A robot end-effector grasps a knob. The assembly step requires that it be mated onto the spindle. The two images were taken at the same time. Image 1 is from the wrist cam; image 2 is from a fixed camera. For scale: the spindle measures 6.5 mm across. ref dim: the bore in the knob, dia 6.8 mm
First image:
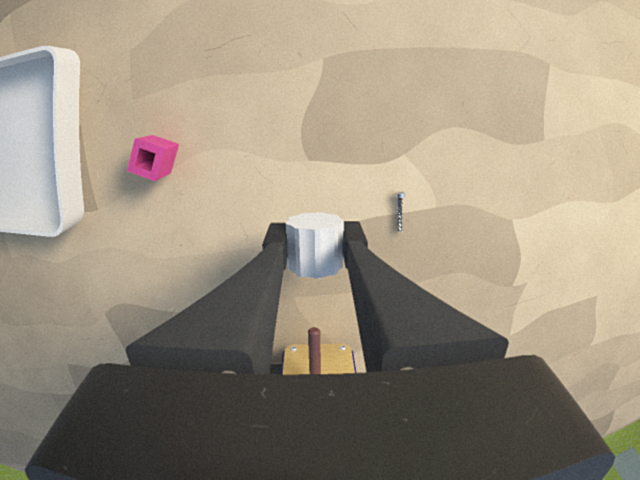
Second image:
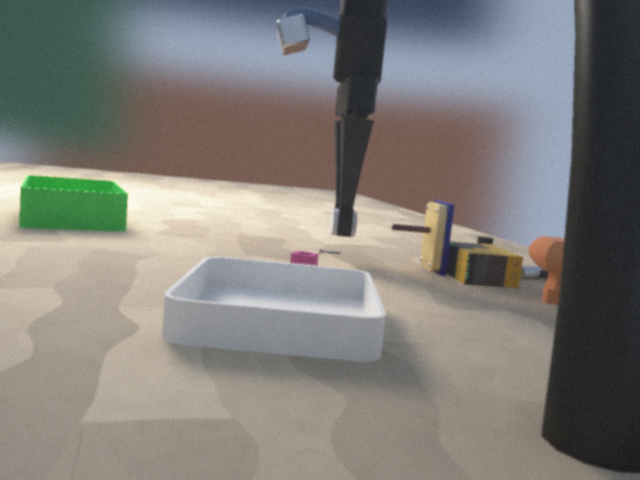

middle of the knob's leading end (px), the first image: (315, 266)
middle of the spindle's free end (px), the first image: (314, 329)
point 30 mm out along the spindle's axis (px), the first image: (312, 277)
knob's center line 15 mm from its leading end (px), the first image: (314, 236)
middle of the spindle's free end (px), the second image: (392, 226)
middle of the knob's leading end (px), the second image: (355, 224)
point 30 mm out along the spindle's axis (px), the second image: (360, 224)
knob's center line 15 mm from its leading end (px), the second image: (339, 222)
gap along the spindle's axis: 35 mm
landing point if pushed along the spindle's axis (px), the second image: (391, 227)
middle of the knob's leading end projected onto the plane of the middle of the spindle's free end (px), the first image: (316, 329)
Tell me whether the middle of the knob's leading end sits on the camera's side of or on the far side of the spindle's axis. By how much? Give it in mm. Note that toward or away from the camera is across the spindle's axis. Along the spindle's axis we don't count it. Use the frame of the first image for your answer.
0 mm
